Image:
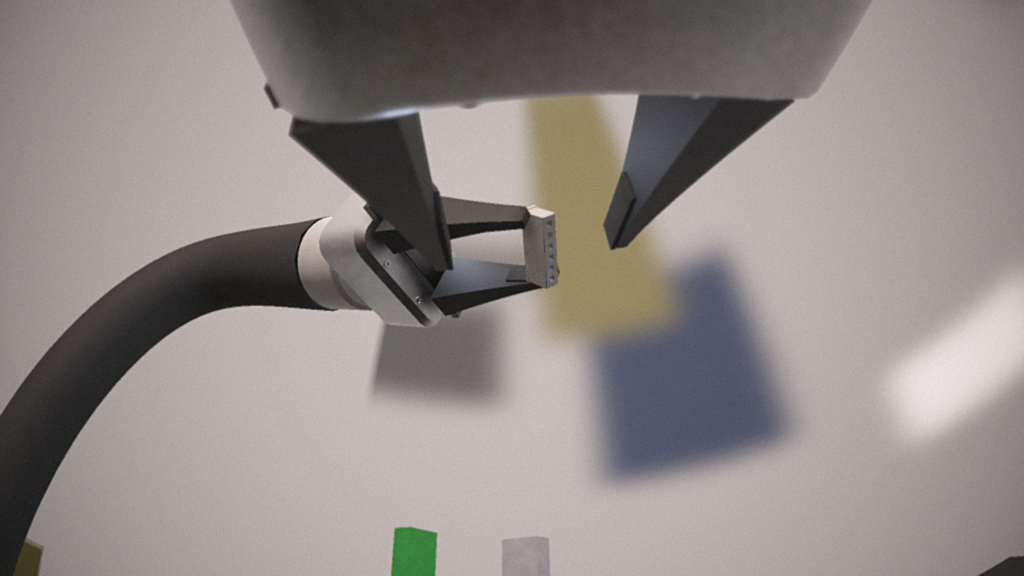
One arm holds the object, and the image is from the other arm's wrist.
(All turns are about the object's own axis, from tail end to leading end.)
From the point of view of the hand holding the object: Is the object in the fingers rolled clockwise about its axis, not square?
no

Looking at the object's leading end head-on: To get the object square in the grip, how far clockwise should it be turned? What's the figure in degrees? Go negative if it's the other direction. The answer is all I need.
-25

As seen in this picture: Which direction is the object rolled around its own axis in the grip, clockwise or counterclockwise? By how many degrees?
clockwise, 25°
